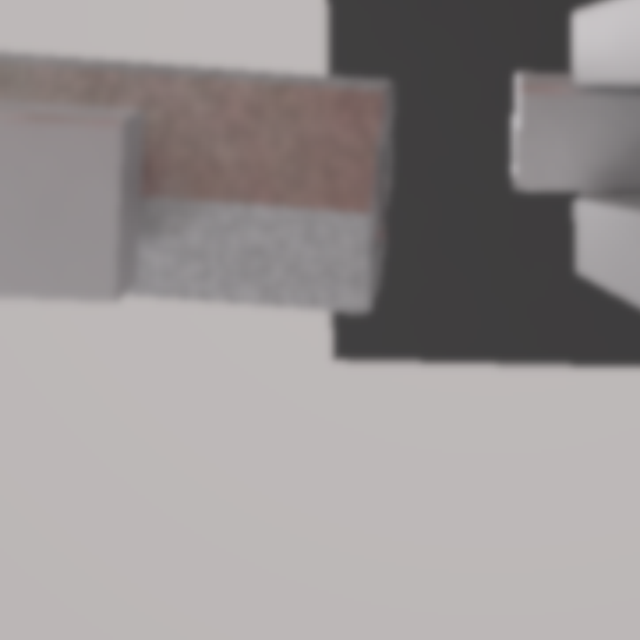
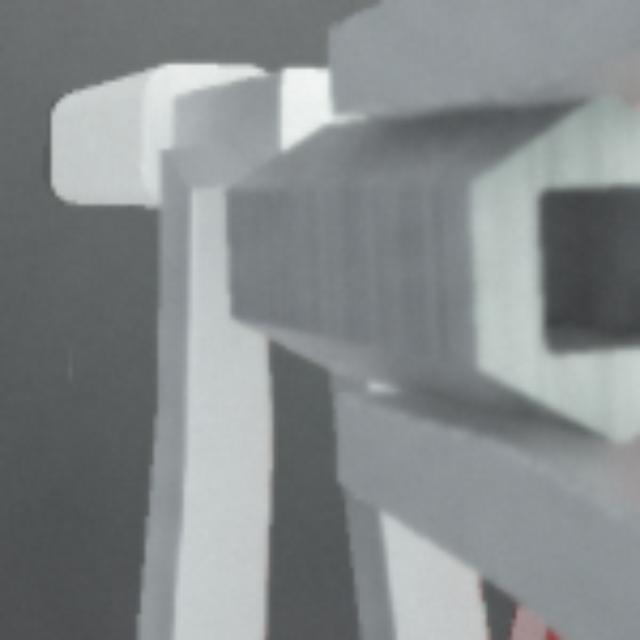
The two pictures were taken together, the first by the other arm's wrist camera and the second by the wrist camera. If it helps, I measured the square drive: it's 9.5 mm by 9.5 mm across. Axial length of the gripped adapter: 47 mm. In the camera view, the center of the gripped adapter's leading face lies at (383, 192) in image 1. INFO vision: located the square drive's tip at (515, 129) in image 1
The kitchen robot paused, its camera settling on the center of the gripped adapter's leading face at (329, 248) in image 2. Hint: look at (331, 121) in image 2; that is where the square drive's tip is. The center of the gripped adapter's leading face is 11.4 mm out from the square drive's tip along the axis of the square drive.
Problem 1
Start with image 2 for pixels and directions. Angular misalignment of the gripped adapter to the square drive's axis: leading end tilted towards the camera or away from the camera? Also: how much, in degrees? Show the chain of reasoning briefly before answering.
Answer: If it were straight, the gripped adapter would be seen about 19° from end-on
It's seen about 21° from end-on
Its rear end leans 21 - 19 = 2° away from the camera, so its leading end points towards the camera
So: Towards, 2°
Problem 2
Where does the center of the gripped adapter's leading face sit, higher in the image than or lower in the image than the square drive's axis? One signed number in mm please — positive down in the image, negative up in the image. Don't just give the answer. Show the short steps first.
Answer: Leading end at (329, 248), square drive at (331, 121)
Gap along the axis ≈ 11.4 mm
Pushed straight on, it lands at (289, 244)
Its miss has a component of 122.0 px down in the image
Scale that way ≈ 10.97 px/mm
Offset = 122.0 / 10.97 = 11.1 mm
So: 11.1
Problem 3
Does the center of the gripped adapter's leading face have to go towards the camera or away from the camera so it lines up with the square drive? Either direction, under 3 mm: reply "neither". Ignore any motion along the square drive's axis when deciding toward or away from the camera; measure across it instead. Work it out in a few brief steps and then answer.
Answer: Image 2: leading end at (329, 248), square drive at (331, 121)
Image 1: leading end at (383, 192), square drive at (515, 129)
Let g be the gap along the axis, d the offset away from image 2's camera, and s the offset downward in image 2
s ≈ 11.1 mm
In image 2 it looks -1.5 mm out along the axis: 0.32 g + 0.94 d - 0.1 s = -1.5
In image 1 it looks 11.1 mm out along the axis: 1.0 g - 0.02 s = 11.1
Solving: g = 11.3 mm, d = -4.3 mm
So: Away
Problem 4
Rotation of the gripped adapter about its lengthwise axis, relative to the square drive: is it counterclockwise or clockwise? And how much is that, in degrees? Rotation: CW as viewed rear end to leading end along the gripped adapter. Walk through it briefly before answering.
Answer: Across its leading end, its midline runs from (324, 131) to (334, 365)
Matched to the square drive, that would run from (331, 131) to (327, 365)
So it's rolled about 4° counterclockwise
So: Counterclockwise, 4°
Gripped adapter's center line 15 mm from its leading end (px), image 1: (207, 179)
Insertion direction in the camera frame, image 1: [1.00, 0.03, 0.00]
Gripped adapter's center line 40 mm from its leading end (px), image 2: (554, 263)
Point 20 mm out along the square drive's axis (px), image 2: (410, 112)
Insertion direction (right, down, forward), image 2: [-0.28, 0.03, 0.96]
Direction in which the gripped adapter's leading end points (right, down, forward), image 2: [-0.32, 0.04, 0.95]
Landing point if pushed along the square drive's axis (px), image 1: (516, 197)
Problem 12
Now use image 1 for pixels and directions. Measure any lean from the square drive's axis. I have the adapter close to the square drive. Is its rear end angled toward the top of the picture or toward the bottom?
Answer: Top
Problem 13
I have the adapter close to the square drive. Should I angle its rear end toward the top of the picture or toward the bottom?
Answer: Bottom
